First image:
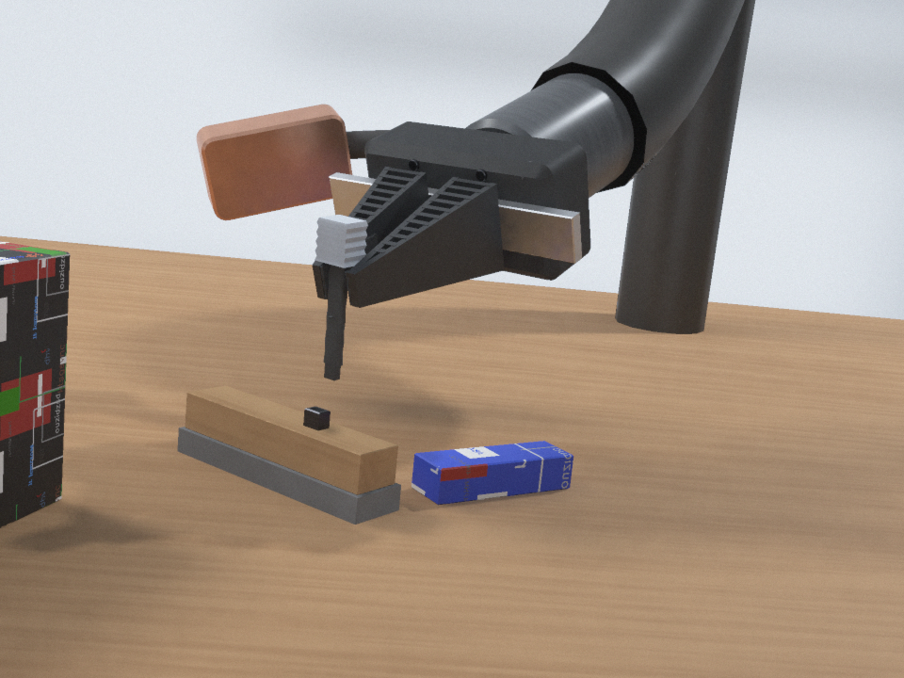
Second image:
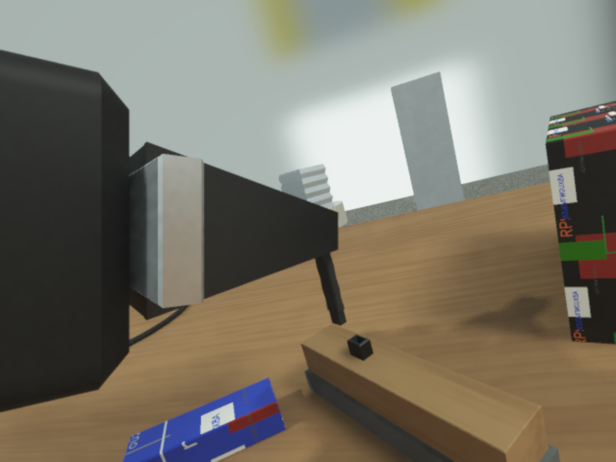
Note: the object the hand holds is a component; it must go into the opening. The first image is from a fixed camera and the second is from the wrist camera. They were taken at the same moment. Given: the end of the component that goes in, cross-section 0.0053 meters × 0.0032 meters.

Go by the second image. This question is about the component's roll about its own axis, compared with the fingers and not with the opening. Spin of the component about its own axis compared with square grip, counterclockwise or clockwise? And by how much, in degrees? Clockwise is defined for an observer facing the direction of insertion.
Can't tell exactly from this view: somewhere between 29 deg clockwise and 6 deg counterclockwise. I'd look again from closer, or from another side.

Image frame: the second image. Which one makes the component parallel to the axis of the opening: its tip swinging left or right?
right

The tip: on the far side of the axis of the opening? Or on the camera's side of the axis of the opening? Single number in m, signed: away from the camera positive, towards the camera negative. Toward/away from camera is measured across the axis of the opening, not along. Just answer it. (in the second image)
-0.004

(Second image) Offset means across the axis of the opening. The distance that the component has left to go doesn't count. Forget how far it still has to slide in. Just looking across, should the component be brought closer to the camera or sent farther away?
farther away

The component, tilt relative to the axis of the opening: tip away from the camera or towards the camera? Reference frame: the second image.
towards

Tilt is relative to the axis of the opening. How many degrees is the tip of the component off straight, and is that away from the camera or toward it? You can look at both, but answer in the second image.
4°, toward the camera

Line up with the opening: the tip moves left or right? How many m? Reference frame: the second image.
0.005 m right

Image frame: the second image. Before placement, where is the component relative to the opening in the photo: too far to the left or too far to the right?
It's too far to the left.

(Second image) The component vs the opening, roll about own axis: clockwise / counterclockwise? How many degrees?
Unclear from this view: probably between 6 deg clockwise and 28 deg counterclockwise. A closer look or another angle would help.

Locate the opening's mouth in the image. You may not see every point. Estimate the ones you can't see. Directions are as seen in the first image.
(317, 409)

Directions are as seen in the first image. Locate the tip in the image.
(331, 378)

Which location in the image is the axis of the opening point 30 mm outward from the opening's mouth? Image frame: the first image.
(323, 332)

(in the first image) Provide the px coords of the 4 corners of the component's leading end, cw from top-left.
(323, 377), (329, 375), (339, 379), (334, 381)

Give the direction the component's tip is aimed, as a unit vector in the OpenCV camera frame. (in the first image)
[-0.09, 0.96, 0.27]

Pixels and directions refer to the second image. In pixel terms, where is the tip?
(339, 322)

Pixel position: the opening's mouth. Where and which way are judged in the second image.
(357, 339)

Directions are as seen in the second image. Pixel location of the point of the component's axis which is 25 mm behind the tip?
(324, 263)

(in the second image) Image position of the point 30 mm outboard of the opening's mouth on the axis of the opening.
(339, 273)

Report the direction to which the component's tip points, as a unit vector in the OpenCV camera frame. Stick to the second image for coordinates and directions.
[0.25, 0.96, 0.14]

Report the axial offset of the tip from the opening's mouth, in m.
0.011

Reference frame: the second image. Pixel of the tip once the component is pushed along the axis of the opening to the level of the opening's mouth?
(346, 347)

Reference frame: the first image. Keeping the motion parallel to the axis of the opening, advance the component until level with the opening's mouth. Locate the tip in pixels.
(329, 406)

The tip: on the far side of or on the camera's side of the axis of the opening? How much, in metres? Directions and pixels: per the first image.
0.005 m to the far side

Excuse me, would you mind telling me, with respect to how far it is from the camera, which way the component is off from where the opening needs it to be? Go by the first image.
Too far from the camera

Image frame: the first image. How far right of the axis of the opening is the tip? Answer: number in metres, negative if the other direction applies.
+0.004

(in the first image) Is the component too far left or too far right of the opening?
right

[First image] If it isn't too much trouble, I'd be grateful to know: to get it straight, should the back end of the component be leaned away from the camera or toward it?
Away

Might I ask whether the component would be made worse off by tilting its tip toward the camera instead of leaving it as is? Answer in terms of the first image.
No
